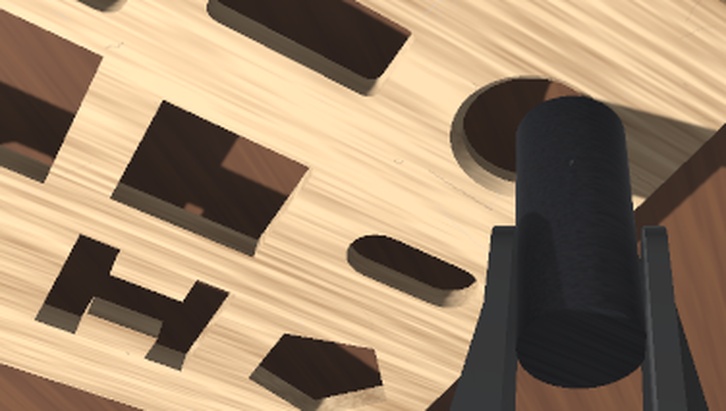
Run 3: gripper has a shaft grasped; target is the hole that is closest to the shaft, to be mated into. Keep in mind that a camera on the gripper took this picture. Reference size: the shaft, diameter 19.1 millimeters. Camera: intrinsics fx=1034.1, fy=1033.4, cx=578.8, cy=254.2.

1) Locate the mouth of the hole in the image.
(531, 140)

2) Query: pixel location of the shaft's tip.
(570, 139)

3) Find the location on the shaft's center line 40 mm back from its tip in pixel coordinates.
(580, 314)

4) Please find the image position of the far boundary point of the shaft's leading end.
(570, 179)

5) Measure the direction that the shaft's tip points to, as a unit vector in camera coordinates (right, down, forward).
[-0.04, -0.73, 0.69]

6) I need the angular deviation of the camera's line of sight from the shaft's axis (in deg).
40°

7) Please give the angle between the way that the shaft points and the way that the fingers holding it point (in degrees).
2°

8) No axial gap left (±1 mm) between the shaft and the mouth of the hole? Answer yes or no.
yes

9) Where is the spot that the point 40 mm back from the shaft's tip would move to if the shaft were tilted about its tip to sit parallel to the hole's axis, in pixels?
(574, 314)

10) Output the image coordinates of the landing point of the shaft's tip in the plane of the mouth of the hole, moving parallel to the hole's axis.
(570, 137)

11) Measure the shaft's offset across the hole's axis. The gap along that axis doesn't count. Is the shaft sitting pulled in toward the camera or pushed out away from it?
Pulled in toward the camera, 1 mm.

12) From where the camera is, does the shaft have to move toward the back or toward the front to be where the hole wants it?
back

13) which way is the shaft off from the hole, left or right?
right

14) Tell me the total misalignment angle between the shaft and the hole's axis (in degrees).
1°
